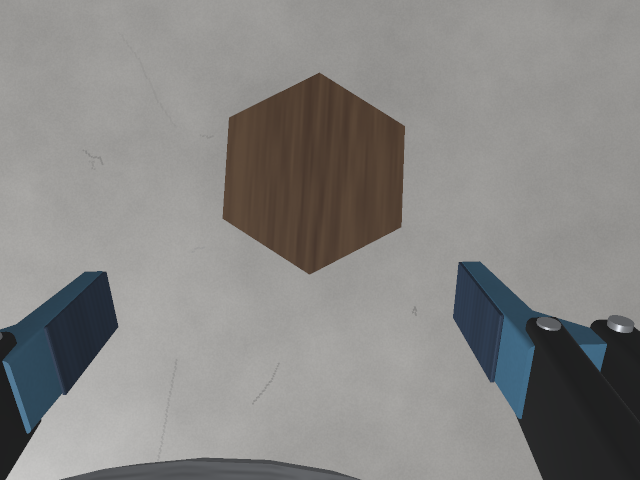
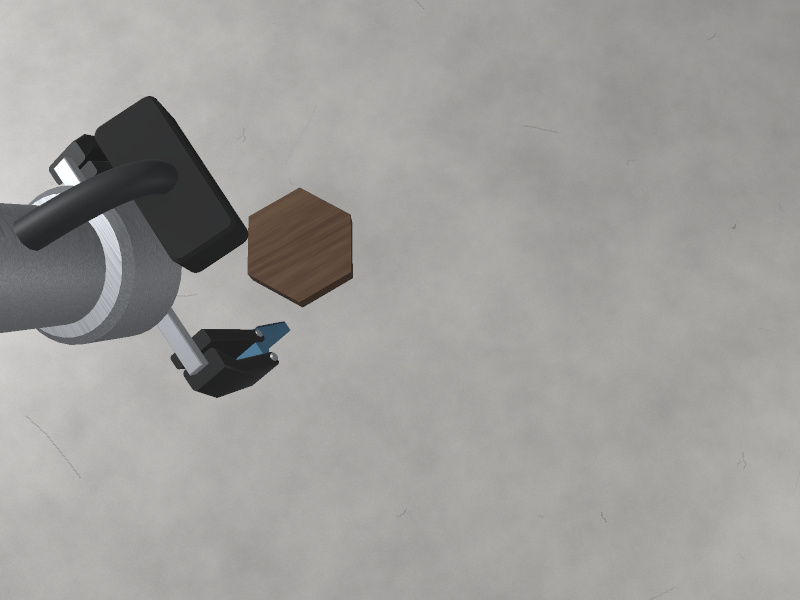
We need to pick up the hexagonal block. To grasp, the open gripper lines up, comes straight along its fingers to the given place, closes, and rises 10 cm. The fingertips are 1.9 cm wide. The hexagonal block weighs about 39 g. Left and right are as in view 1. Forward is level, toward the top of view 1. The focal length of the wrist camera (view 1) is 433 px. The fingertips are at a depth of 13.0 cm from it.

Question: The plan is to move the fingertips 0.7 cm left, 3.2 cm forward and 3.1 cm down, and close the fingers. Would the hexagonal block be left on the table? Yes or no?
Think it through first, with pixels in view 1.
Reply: Open fingertips: [135, 209] and [408, 202]
Their height above the table: 1.1 cm
Way in: clear.
The fingers overlap it by 1.2 cm from their tips.
Width at the pads: 6.5 cm
Once gripped, the pads press on it head-on.
Weight: about 39 g
Center of mass: [314, 177]
The pads can hold that.
Answer: No

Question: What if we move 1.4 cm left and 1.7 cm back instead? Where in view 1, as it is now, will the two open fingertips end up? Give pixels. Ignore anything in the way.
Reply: [62, 357] and [408, 348]

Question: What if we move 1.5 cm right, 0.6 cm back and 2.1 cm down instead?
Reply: [183, 313] and [477, 305]
